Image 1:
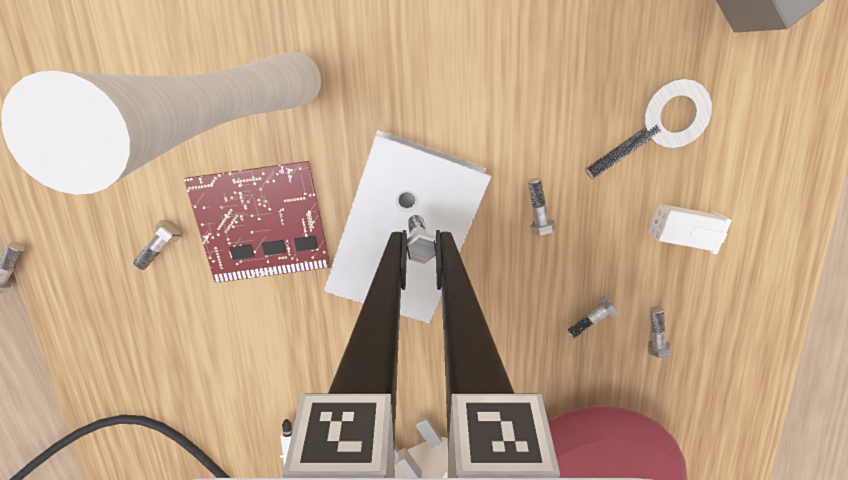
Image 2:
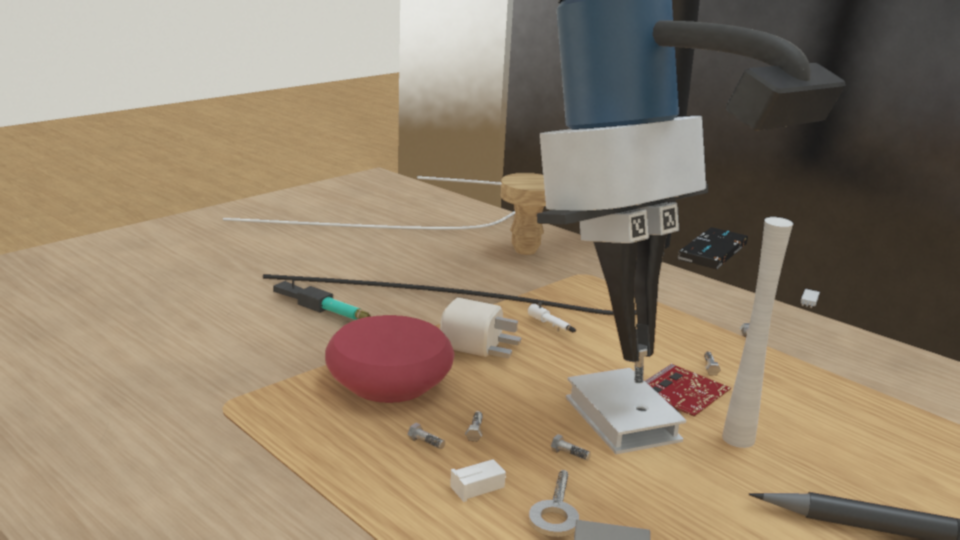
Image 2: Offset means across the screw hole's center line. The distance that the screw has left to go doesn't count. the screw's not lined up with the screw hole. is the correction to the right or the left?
to the right
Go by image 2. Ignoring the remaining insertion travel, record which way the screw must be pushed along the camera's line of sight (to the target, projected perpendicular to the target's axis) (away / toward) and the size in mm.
Away, 1.0 mm
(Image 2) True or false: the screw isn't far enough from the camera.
True
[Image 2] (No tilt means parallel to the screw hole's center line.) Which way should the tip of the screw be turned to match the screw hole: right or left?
Left
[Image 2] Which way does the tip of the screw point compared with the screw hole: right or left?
Right
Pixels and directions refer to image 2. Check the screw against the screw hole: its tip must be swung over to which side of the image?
Left
